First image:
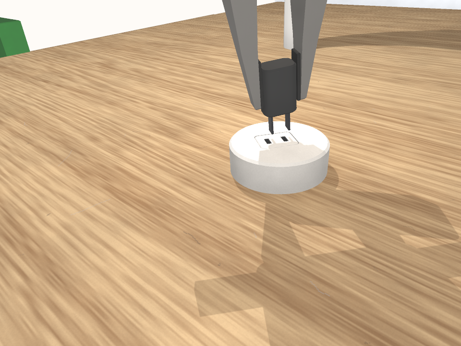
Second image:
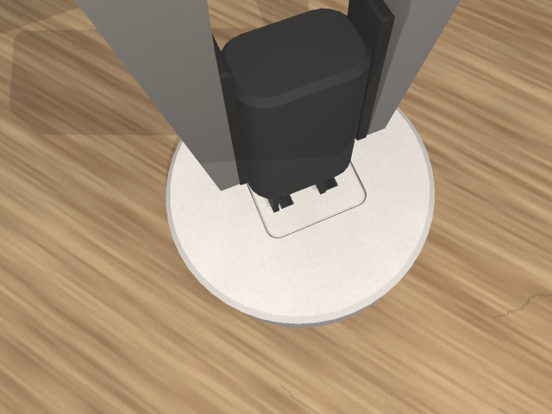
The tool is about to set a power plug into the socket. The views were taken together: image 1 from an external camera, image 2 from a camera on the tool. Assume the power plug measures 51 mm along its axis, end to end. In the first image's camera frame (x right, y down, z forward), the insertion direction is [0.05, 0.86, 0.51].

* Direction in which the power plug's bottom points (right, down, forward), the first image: [0.12, 0.77, 0.62]

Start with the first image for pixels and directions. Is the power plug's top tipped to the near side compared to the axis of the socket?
Yes

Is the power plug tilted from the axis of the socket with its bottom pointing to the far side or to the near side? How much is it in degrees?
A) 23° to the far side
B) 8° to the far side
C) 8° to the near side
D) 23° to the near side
B
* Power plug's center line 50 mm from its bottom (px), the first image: (276, 64)
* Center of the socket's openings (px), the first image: (276, 140)
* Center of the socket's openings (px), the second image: (303, 183)
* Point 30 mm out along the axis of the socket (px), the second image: (299, 136)
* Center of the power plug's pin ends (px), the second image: (294, 192)

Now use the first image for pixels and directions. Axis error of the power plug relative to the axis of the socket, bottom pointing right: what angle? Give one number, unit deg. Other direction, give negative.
3

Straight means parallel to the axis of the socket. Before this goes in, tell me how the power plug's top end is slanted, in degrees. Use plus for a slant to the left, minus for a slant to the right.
+3°
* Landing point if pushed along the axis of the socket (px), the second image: (295, 199)
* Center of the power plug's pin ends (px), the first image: (279, 130)
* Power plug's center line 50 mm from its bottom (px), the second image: (295, 54)

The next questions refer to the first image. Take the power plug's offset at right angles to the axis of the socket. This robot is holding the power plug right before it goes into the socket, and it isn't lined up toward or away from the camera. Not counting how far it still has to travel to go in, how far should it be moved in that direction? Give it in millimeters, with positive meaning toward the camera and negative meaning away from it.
+4.3 mm

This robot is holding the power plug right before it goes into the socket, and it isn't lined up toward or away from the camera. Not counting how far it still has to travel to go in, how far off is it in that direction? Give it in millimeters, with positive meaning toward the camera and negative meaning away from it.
-4.3 mm
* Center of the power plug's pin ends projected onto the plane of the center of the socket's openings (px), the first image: (279, 137)
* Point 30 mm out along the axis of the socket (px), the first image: (276, 100)
